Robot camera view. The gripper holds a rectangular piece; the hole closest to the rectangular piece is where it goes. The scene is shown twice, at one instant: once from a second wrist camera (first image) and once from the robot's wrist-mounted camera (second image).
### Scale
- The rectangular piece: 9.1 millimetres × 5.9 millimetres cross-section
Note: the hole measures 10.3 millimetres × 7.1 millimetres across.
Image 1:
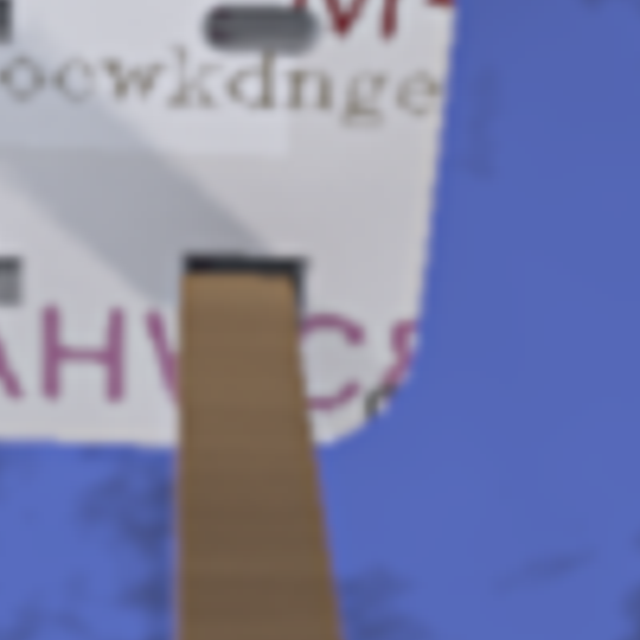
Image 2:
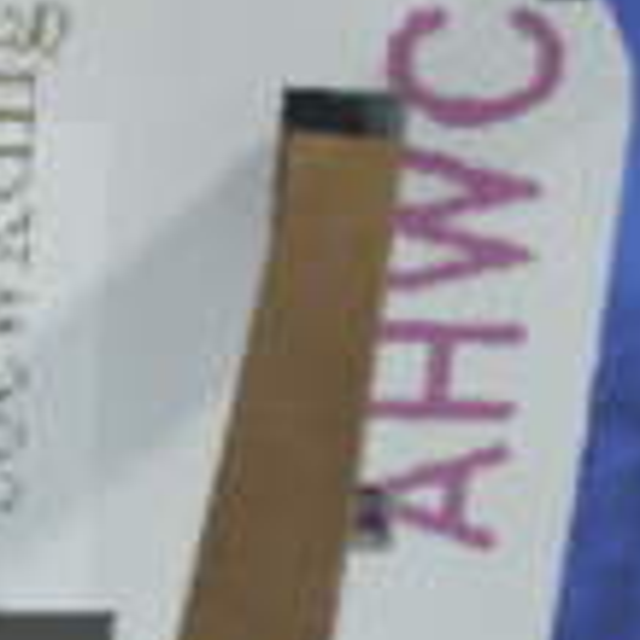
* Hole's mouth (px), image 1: (244, 291)
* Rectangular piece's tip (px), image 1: (233, 308)
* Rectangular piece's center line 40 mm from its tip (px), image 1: (250, 555)
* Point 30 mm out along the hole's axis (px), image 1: (253, 525)
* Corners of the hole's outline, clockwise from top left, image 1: (182, 252), (310, 256), (303, 329), (179, 324)
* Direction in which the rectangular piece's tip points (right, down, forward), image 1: [-0.02, -0.27, 0.96]
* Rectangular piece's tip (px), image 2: (343, 207)
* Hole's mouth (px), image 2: (338, 171)
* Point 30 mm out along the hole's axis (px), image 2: (403, 470)
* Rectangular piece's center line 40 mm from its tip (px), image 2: (260, 638)
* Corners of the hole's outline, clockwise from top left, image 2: (281, 87), (410, 90), (393, 253), (268, 250)
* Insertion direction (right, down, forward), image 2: [-0.01, -0.44, 0.90]
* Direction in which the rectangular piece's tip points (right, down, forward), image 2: [0.18, -0.43, 0.88]
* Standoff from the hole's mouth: 2.5 mm
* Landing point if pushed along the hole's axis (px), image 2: (338, 186)
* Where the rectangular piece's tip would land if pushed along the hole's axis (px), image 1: (233, 291)

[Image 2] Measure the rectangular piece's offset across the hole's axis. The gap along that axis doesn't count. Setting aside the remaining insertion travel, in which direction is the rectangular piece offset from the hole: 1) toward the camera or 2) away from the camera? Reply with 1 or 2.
2

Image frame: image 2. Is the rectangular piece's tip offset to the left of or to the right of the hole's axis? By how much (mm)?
Left, 0.2 mm

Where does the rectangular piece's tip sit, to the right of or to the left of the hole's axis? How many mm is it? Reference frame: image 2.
Left, 0.2 mm

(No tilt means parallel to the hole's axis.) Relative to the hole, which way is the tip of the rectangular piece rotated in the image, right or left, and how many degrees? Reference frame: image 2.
Right, 10 degrees

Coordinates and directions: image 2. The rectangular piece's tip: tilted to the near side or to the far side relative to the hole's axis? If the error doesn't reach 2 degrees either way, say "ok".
Far side

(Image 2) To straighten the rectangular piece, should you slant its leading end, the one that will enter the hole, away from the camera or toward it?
toward

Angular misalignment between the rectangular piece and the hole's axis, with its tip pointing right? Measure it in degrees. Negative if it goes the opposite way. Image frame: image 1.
-1
